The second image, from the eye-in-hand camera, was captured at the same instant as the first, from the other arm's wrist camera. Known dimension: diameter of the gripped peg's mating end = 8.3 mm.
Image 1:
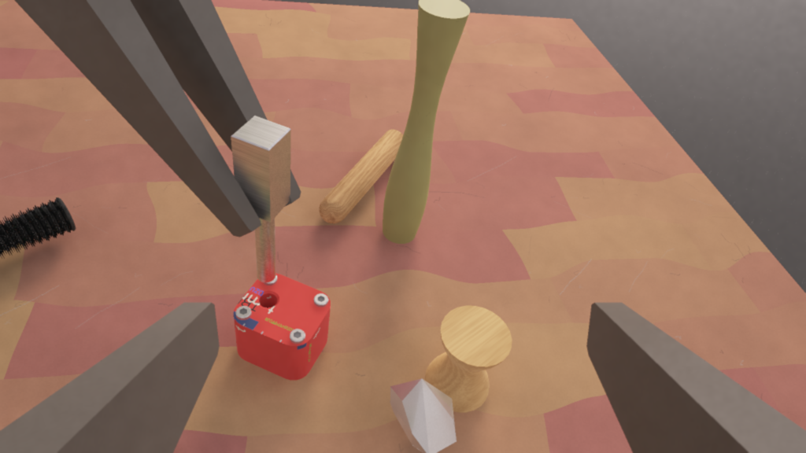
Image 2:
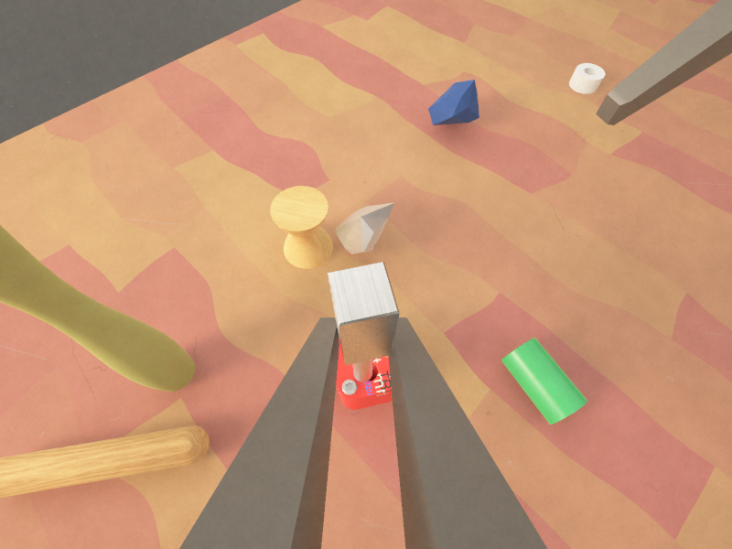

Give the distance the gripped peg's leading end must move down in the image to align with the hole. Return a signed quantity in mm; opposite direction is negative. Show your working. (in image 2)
Leading end at (362, 372), hole at (368, 371)
Gap along the axis ≈ 11.2 mm
Pushed straight in, it lands at (362, 378)
Its miss has a component of 7.5 px down in the image
Scale that way ≈ 2.17 px/mm
Offset = 7.5 / 2.17 = 3.5 mm
So: -3.5
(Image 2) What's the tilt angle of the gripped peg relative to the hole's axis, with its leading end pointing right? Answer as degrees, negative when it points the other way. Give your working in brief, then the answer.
Leading end at (362, 372)
50 mm back along its center line: (362, 333)
If it were straight, that would be at (362, 333)
The difference has a component of 0.0 px right
At about 3.11 px/mm, that's 0.0 / 3.11 = 0.0 mm
Its rear end leans asin(0.0 / 50) = 0° that way
So: 0
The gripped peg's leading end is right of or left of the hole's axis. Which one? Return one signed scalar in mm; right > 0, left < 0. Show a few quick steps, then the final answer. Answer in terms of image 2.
Leading end at (362, 372), hole at (368, 371)
Gap along the axis ≈ 11.2 mm
Pushed straight in, it lands at (362, 378)
Its miss has a component of 6.0 px left
Scale that way ≈ 2.14 px/mm
Offset = 6.0 / 2.14 = 2.8 mm
So: -2.8
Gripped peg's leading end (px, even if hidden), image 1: (266, 276)
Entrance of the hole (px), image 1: (268, 299)
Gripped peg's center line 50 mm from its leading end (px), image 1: (263, 195)
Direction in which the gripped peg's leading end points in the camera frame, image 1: [-0.14, 0.71, 0.69]
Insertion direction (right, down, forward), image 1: [-0.14, 0.71, 0.69]
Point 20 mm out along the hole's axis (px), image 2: (369, 359)
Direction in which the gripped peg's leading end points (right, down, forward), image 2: [0.00, 0.50, 0.87]
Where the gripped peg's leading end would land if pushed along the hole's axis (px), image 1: (266, 292)
